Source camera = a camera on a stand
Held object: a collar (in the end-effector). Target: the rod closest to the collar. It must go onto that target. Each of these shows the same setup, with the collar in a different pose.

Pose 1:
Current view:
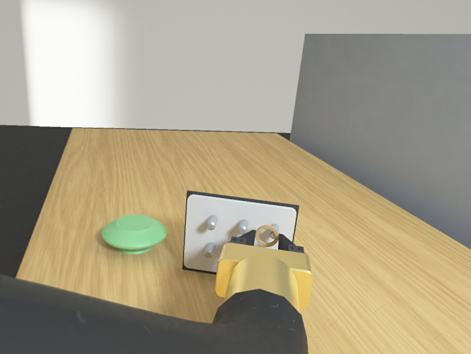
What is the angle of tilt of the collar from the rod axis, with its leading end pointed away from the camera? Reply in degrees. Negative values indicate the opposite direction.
0.3
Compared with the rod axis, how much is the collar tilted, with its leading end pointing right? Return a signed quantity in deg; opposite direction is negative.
0.0
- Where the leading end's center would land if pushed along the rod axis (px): (267, 235)
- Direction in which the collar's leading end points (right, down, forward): [0.13, -0.31, 0.94]

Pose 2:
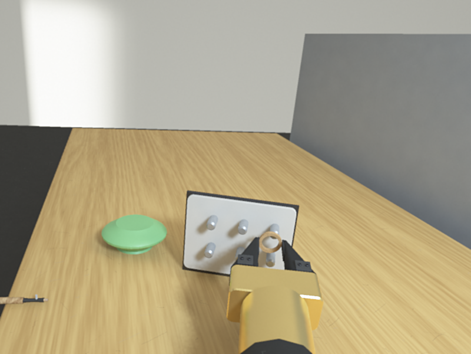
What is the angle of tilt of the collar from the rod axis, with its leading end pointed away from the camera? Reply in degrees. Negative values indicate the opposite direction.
-4.9
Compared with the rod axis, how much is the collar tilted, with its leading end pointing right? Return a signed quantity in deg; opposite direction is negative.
-4.0
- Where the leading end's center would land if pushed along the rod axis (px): (270, 240)
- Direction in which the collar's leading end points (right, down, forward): [0.06, -0.40, 0.91]

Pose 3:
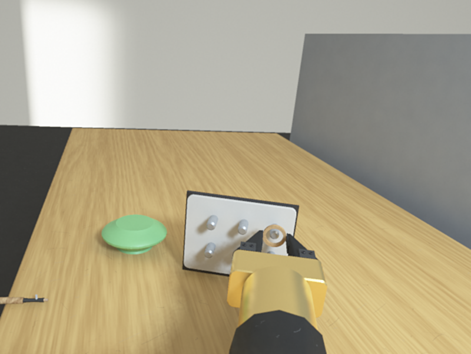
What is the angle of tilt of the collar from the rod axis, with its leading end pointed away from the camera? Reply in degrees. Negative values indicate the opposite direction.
-0.1
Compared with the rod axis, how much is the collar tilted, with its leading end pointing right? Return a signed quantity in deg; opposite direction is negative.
0.2
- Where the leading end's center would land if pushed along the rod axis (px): (274, 232)
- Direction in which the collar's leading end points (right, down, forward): [0.13, -0.32, 0.94]

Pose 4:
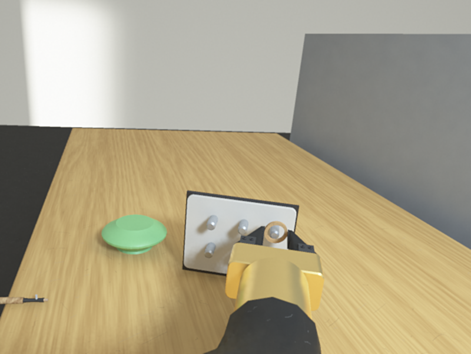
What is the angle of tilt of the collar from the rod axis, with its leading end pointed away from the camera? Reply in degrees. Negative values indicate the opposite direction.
-2.5
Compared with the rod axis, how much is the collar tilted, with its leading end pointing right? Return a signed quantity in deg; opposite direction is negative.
-7.0
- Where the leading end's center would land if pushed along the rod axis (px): (275, 230)
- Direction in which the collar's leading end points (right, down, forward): [0.01, -0.36, 0.93]
